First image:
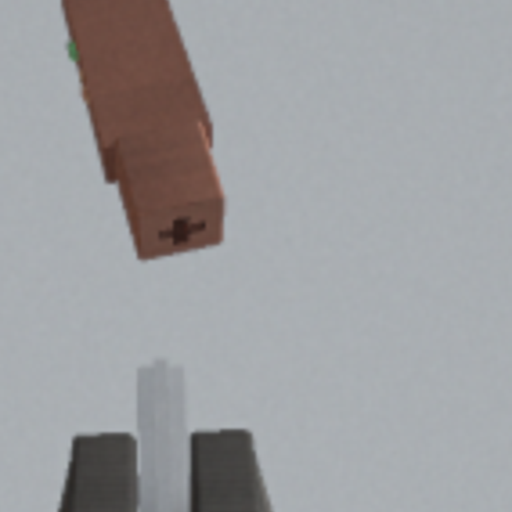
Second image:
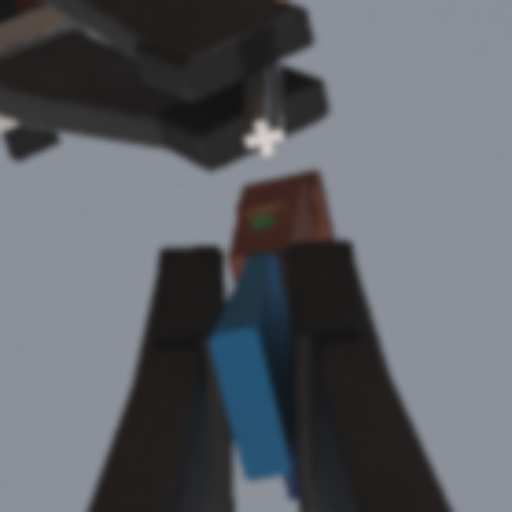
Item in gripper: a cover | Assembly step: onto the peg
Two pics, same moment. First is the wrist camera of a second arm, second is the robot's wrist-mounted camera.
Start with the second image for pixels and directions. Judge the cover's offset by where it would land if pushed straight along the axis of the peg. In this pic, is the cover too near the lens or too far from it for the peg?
Too far
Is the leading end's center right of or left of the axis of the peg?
right
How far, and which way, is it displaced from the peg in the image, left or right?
3.3 mm right
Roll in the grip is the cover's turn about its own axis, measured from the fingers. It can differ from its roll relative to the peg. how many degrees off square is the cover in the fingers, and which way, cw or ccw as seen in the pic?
11° ccw
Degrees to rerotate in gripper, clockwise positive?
+11°
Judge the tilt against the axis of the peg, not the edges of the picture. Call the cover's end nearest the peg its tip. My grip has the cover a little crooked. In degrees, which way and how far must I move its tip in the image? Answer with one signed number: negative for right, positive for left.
4°
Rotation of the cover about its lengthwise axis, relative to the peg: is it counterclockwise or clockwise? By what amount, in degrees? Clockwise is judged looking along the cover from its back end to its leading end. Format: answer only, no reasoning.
0 degrees
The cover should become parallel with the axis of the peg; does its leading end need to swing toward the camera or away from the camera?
toward
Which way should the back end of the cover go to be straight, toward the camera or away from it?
Away from the camera, by 12°.
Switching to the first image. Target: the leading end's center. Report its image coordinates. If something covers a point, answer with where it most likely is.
x=181, y=231
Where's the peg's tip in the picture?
x=160, y=369
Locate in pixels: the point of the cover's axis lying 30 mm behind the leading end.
x=123, y=37
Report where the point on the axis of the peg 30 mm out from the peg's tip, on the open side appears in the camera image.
x=153, y=153
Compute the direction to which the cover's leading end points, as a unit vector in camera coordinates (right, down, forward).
[0.26, 0.90, -0.36]
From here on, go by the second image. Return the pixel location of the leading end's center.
x=289, y=215
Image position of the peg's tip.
x=264, y=138
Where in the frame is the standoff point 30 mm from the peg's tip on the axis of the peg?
x=265, y=231
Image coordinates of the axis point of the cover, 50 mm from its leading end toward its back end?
x=265, y=334
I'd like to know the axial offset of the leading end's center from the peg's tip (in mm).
20.4 mm
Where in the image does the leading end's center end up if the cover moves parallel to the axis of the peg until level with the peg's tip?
x=286, y=153
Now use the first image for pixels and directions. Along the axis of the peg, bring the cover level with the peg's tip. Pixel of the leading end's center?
x=187, y=379
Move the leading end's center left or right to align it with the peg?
left
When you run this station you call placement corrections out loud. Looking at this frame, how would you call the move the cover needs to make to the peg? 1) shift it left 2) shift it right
1
